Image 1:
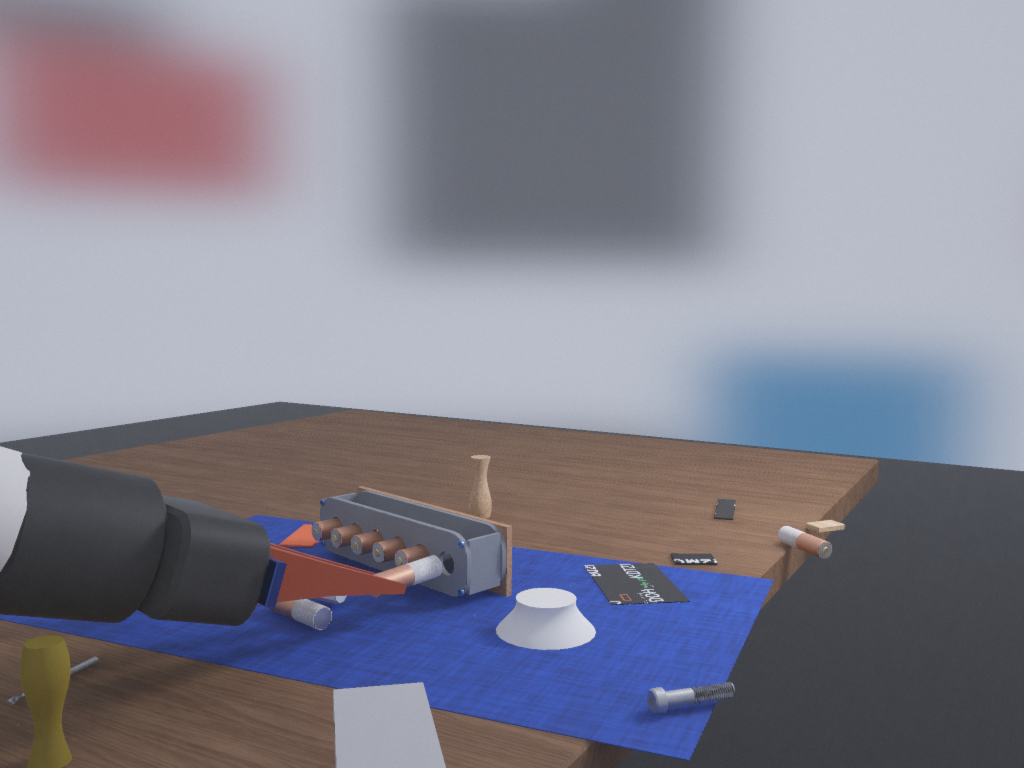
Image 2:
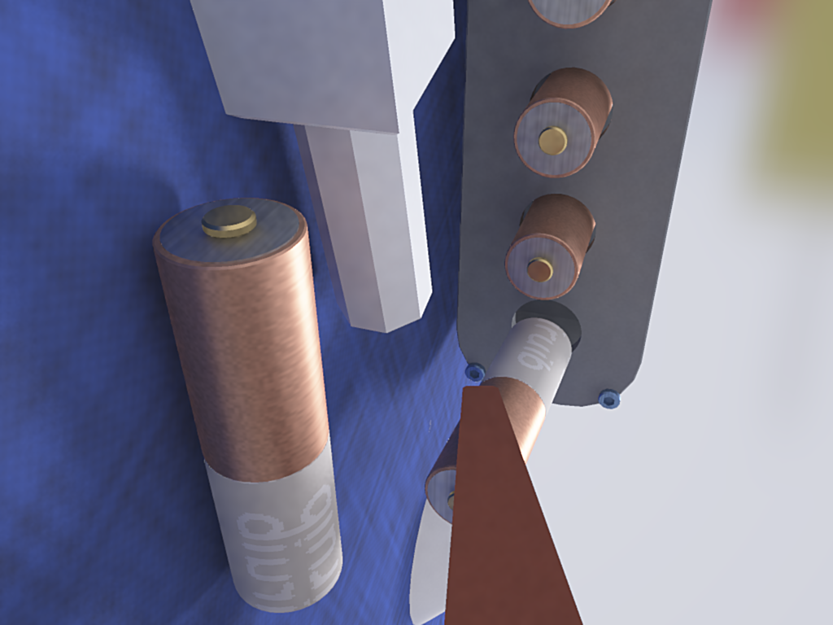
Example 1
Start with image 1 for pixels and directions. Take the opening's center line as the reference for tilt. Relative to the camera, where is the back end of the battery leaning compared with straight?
Away from the camera
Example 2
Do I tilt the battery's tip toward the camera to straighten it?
No.
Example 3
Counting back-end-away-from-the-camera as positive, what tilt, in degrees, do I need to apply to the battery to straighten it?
-2 degrees
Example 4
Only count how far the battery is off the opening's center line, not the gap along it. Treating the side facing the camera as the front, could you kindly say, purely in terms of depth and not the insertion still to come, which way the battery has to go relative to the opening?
Toward the front
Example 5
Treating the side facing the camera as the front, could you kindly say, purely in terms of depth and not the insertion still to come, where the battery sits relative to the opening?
Behind it
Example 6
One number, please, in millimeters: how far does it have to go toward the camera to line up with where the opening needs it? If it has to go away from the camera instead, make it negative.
+1 mm
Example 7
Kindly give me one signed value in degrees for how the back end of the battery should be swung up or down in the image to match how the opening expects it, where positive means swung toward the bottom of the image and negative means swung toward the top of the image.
-3°
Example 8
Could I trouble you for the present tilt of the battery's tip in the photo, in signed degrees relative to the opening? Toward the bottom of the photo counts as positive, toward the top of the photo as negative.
-3°
